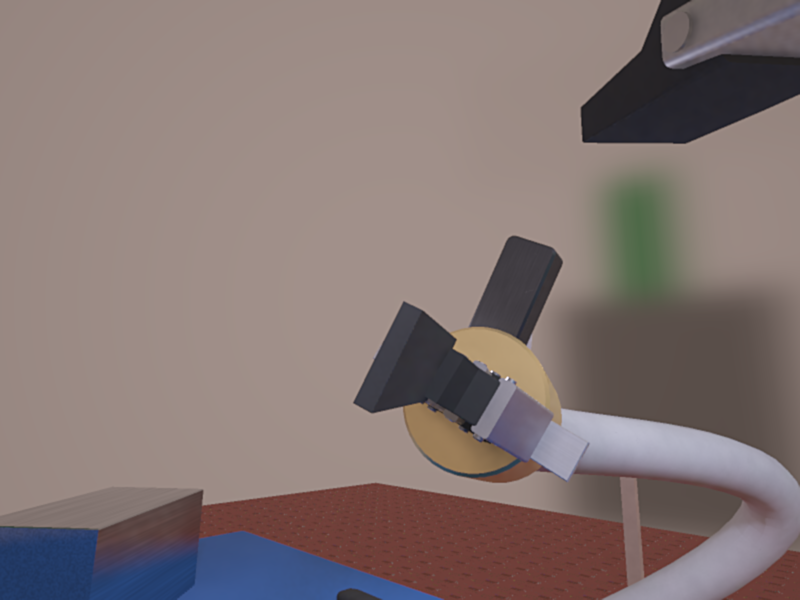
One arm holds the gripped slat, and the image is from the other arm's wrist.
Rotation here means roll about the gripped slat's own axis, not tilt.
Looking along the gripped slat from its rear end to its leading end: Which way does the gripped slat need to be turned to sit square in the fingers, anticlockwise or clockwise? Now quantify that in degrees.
Anticlockwise, 3°
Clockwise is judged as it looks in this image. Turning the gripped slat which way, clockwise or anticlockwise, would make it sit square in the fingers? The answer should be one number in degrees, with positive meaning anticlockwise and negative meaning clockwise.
-3
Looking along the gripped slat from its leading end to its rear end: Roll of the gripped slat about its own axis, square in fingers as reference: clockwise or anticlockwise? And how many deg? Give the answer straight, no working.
Anticlockwise, 3°
